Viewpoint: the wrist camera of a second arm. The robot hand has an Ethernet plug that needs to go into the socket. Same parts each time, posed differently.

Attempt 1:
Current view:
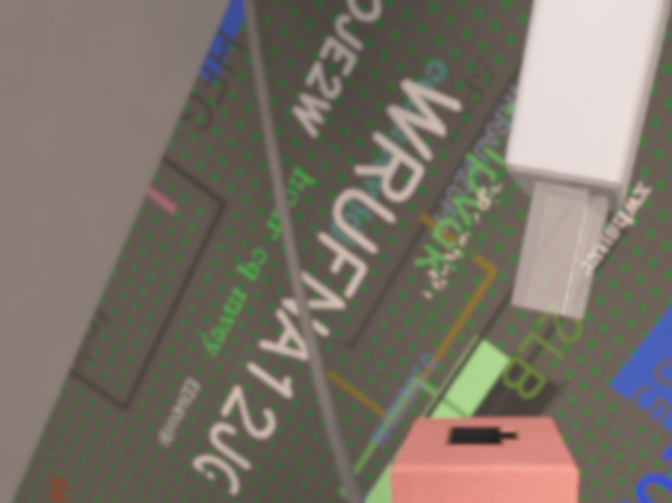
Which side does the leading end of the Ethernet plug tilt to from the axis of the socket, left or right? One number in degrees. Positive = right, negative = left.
-11

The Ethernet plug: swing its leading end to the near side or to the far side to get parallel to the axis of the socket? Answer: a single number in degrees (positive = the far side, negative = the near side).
+1

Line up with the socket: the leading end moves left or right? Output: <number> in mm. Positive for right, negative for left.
-9.0

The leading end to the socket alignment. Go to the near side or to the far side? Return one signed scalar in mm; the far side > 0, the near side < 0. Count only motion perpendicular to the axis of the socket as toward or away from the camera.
-1.6

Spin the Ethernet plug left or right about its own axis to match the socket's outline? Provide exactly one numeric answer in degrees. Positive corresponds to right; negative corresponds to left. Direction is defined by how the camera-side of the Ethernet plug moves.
+12
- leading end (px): [541, 311]

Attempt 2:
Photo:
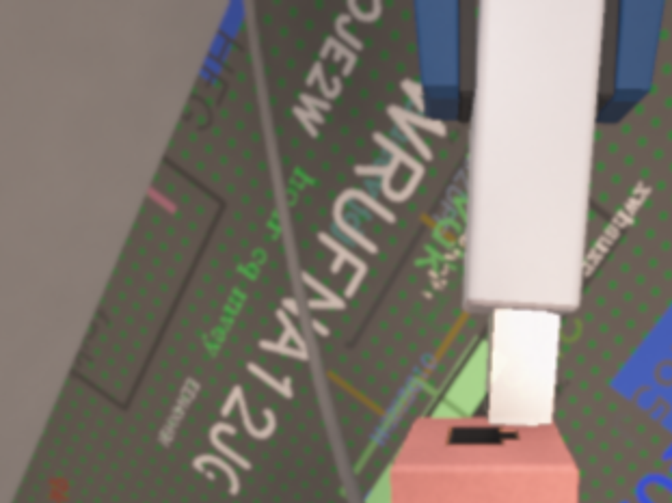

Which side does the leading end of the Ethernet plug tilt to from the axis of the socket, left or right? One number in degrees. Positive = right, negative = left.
-3

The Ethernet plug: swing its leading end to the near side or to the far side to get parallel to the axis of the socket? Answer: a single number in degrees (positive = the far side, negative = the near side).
+6

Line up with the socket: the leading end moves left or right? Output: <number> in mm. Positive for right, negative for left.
-4.8

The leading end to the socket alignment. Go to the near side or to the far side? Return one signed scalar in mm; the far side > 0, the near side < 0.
-0.7

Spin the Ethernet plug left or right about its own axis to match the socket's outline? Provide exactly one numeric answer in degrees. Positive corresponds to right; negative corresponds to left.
-4
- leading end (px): [509, 421]

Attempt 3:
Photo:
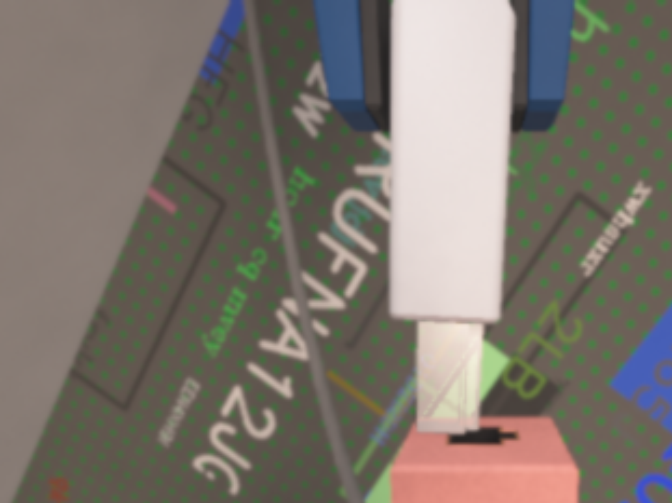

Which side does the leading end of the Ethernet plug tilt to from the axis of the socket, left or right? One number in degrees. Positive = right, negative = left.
-3

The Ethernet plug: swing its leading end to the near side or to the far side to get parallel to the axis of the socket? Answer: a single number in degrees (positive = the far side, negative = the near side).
+3

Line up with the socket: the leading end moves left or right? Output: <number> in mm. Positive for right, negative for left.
+5.2

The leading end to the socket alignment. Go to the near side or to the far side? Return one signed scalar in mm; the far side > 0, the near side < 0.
-3.4

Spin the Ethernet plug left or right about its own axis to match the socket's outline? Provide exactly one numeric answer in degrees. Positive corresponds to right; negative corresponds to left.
-7
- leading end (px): [438, 427]

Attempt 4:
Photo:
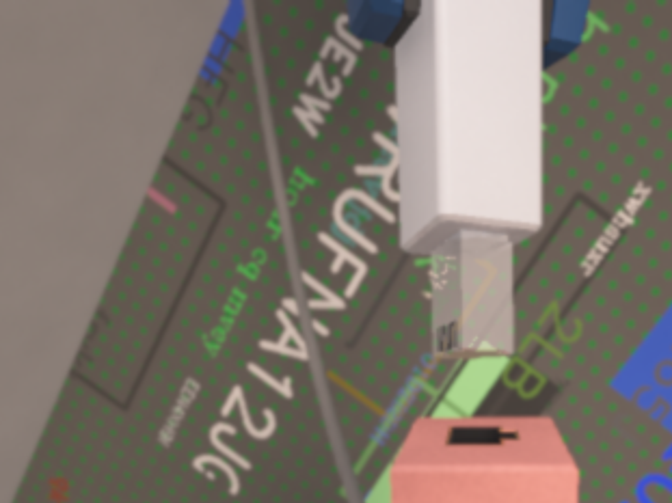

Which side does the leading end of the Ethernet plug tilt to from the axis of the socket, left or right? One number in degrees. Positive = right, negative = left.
0

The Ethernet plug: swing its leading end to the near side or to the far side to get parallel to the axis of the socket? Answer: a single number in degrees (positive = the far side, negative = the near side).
+11

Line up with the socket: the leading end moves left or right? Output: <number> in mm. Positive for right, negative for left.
+0.8

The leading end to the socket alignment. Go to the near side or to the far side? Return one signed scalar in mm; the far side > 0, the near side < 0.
-1.8

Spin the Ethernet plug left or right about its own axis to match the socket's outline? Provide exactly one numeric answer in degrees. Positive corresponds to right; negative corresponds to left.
-24
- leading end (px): [469, 355]

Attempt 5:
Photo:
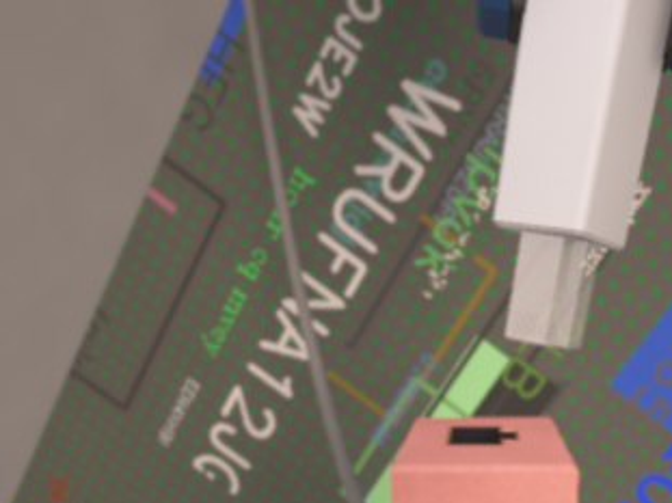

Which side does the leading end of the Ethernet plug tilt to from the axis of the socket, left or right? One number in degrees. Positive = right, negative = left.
-9

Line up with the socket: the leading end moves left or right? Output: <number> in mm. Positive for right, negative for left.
-9.6

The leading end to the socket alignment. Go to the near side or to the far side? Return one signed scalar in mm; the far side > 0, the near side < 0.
-13.0

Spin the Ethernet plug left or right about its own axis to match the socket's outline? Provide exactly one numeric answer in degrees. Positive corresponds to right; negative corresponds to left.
+30
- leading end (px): [541, 342]

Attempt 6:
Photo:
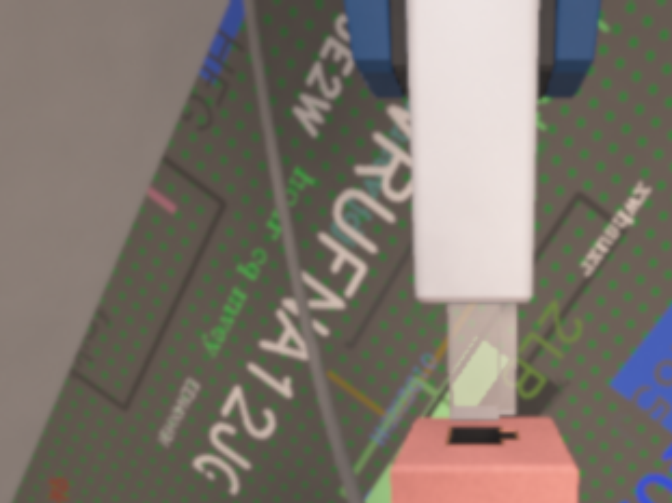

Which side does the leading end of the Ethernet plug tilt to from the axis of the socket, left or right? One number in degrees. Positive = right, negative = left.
0

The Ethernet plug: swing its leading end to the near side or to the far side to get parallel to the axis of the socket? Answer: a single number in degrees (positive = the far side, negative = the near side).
0

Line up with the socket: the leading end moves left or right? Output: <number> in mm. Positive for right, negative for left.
0.0

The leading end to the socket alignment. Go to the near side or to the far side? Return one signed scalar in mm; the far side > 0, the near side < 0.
0.0

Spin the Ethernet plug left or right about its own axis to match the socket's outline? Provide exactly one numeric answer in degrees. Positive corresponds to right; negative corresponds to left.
0
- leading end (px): [475, 413]

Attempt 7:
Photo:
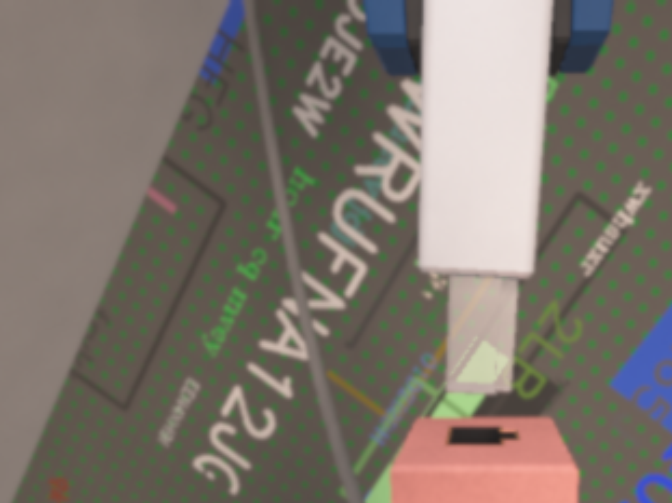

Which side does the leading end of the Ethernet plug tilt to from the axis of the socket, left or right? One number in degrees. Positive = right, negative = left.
-3

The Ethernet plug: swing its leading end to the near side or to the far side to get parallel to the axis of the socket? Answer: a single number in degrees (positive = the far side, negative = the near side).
0

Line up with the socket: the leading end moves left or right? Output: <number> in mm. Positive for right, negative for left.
+0.5

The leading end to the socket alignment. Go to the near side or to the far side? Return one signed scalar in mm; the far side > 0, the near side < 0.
-2.1

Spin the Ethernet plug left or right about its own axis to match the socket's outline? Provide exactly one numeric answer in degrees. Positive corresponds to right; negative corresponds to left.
0
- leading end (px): [471, 387]

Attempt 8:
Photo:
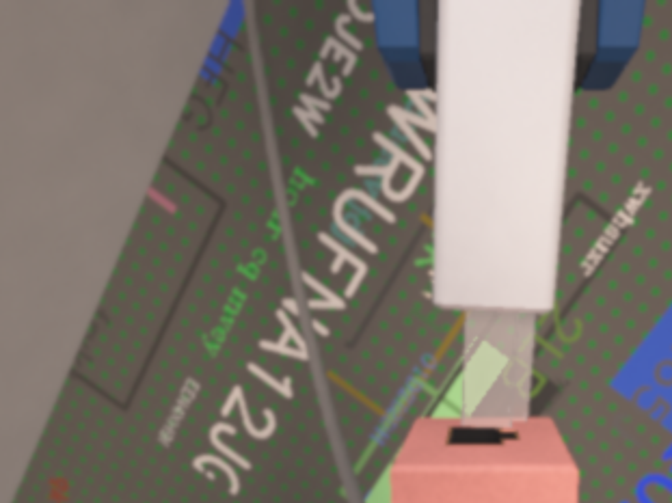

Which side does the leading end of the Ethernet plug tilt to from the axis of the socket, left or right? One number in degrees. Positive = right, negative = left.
-3

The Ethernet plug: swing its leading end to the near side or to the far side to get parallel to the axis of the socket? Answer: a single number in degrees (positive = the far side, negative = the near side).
-5

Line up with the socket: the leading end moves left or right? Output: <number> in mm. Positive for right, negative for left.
-1.6

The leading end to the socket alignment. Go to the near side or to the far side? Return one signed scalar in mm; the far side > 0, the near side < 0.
+1.7

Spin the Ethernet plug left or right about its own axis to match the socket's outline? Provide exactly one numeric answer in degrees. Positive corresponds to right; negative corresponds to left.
0
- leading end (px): [486, 416]
